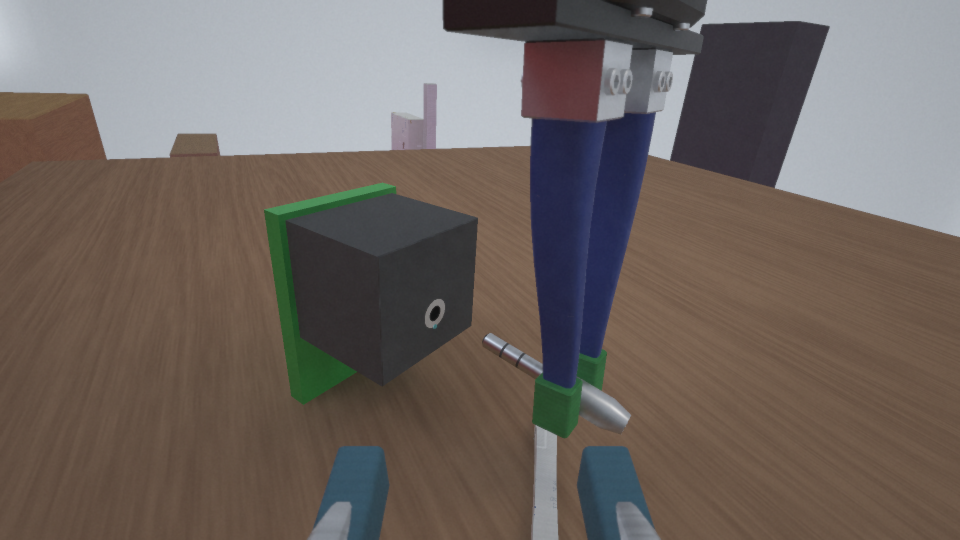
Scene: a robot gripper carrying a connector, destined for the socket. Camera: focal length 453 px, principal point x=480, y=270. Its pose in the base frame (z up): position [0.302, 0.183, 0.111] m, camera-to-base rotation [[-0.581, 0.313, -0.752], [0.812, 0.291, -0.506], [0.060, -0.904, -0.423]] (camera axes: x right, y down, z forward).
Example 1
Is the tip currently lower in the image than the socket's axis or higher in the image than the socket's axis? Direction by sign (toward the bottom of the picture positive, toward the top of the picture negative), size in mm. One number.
1.1
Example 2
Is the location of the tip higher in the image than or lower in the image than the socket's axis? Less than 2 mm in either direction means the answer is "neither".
neither
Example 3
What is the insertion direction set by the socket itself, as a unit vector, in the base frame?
[0.00, -1.00, 0.00]
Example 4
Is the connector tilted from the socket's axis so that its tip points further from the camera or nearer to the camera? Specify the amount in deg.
5.9° nearer
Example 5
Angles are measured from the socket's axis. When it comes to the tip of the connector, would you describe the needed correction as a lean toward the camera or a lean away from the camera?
Away
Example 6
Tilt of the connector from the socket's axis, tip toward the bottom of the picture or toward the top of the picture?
Up
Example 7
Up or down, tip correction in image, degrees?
Down 6.7°
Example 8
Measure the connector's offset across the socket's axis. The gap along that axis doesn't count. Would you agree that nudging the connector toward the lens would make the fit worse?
No
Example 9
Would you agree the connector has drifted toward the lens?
No
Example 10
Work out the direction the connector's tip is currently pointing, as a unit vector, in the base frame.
[0.01, -0.99, 0.16]
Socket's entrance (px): x=435, y=313
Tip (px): x=485, y=338
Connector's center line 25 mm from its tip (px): x=539, y=371
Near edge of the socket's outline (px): x=430, y=311
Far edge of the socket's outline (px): x=439, y=315
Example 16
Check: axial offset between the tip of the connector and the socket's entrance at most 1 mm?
No
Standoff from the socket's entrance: 24.8 mm
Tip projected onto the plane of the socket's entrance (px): x=437, y=317
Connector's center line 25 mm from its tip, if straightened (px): x=540, y=363
